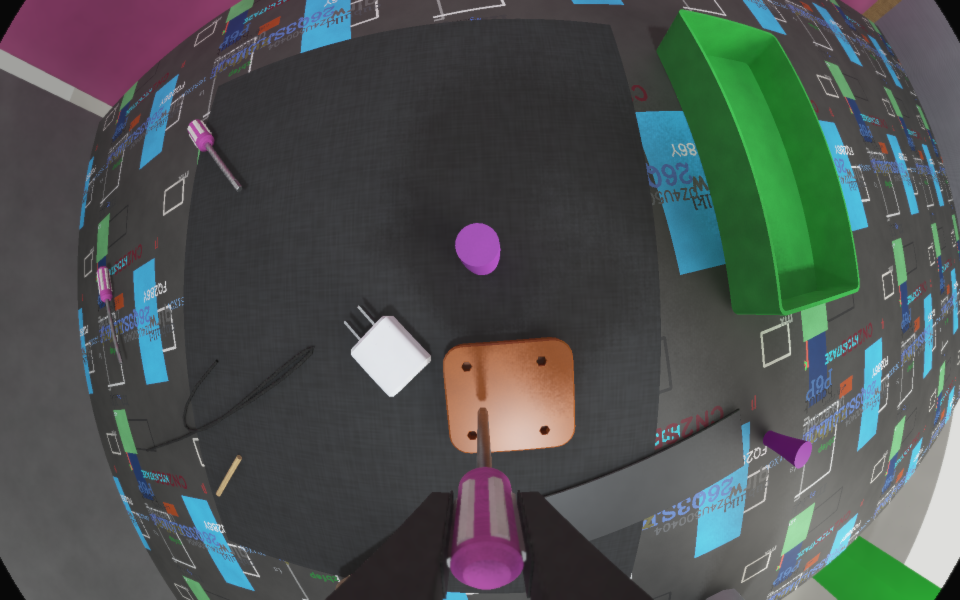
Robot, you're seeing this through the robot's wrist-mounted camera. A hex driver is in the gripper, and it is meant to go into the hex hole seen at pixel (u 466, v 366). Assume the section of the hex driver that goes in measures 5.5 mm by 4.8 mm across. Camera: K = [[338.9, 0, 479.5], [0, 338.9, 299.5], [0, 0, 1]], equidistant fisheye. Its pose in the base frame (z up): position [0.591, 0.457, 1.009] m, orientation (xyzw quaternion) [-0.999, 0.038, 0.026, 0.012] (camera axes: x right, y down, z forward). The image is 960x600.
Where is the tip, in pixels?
(482, 411)

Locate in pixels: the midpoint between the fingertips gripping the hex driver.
(485, 509)

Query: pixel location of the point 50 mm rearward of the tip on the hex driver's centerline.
(483, 451)

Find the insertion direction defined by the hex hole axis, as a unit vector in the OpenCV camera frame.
[0.05, 0.02, 1.00]

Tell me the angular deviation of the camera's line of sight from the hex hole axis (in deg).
11.3°

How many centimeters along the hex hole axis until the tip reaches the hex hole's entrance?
Hard to tell from nearly end-on: probably 0.50 to 2.50 cm. A side view would help.

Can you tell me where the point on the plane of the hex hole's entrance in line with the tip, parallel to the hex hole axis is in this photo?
(483, 405)

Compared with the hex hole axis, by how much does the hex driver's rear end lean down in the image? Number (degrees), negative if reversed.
1.3

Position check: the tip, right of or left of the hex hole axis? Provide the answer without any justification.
Right

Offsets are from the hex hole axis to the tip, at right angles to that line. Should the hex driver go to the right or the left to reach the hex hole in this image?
The left

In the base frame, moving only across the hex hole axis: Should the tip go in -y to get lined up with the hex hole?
No

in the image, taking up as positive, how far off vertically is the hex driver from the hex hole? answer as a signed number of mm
-22.3 mm

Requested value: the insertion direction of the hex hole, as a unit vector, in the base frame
[0.00, 0.00, -1.00]

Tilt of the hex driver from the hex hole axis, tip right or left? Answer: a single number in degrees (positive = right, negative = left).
-3.1

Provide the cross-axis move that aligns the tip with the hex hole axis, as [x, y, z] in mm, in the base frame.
[-7.8, 22.9, 0.0]

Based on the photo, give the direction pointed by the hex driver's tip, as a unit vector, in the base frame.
[-0.05, 0.03, -1.00]

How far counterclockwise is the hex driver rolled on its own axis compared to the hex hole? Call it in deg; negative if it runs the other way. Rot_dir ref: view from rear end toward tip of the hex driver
-4.4

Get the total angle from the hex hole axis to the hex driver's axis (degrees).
3.4°
